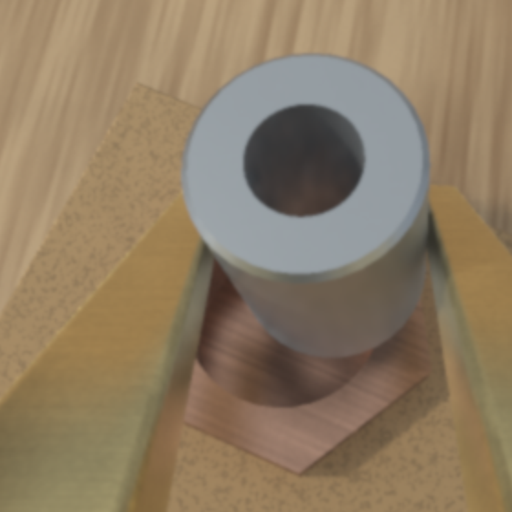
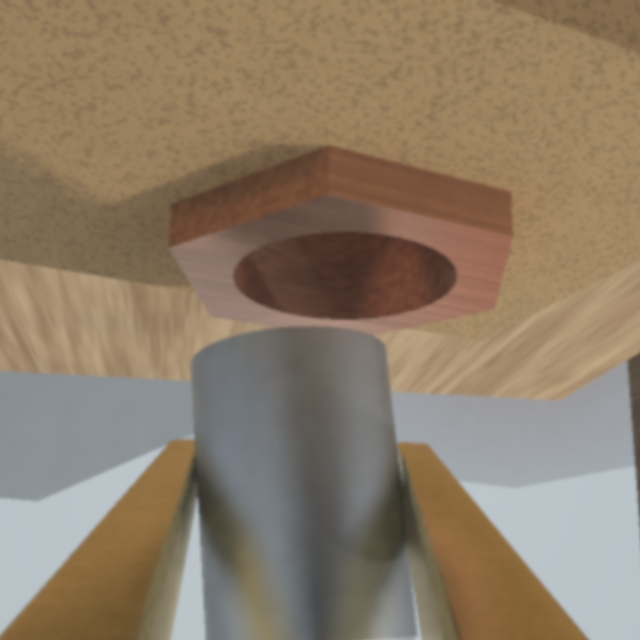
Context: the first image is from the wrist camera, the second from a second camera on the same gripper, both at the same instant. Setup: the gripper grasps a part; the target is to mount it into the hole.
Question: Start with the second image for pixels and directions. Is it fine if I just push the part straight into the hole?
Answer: Not yet. Swing the part's back end 6° left, pivoting on its leading end. Shift the part 8.7 mm right and 4.1 mm closer to the camera. Then guide it straight in.
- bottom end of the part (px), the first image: (333, 265)
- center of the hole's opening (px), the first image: (283, 307)
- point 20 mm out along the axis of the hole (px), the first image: (279, 275)
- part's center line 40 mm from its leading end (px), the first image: (308, 175)
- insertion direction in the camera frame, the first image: [-0.03, 0.39, 0.92]
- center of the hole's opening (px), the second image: (344, 281)
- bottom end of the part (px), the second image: (288, 360)
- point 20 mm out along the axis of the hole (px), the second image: (344, 403)
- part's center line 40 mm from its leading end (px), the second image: (310, 616)
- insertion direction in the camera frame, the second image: [0.01, -0.97, 0.23]
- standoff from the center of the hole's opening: 11.8 mm
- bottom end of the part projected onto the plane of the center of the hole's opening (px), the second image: (290, 290)
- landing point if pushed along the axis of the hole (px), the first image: (332, 284)

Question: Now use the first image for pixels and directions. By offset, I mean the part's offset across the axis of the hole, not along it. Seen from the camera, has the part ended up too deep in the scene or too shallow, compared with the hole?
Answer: Too deep

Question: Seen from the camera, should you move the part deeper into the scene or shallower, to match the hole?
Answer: Shallower
